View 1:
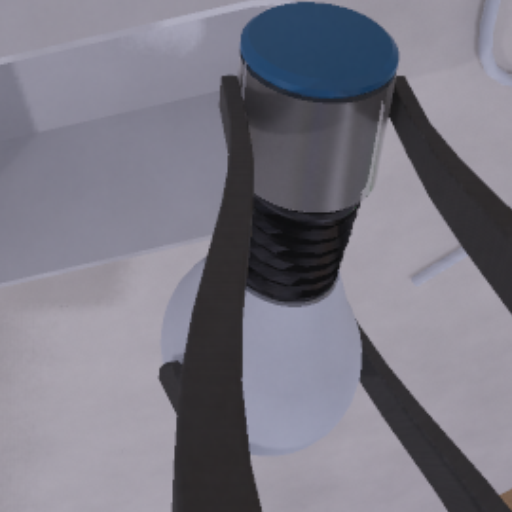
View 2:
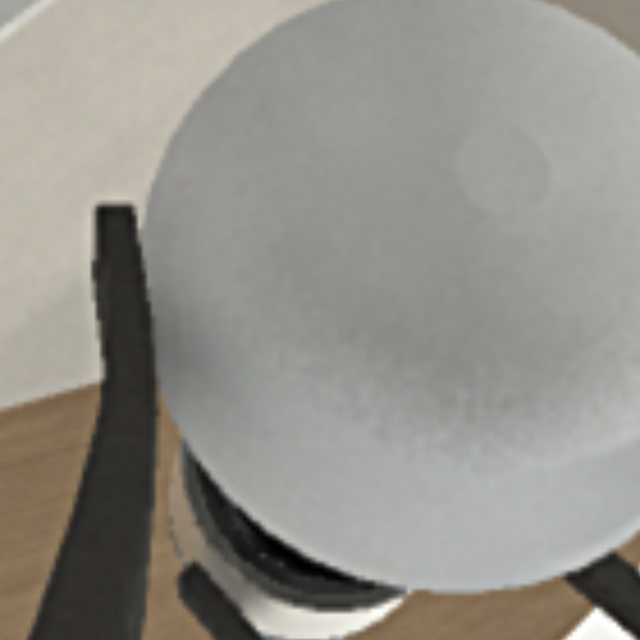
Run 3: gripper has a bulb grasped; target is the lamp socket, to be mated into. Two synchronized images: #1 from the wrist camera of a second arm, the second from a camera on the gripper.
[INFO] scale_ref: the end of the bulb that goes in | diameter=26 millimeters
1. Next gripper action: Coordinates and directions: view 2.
Tilt the bulb's tail end 2.8 degrees left and 4.3 degrees toward the bottom of the picture, pivoting on its leading end. Then slide it straight in.
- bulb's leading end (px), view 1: [302, 174]
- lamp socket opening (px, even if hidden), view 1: [303, 162]
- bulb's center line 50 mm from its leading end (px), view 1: [263, 329]
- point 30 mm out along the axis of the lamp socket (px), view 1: [290, 265]
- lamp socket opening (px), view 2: [326, 461]
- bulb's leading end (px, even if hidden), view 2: [330, 458]
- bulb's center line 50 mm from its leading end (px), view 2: [423, 303]
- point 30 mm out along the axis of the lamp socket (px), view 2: [362, 401]
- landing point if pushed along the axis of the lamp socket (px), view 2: [327, 463]
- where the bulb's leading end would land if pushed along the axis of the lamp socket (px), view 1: [304, 163]
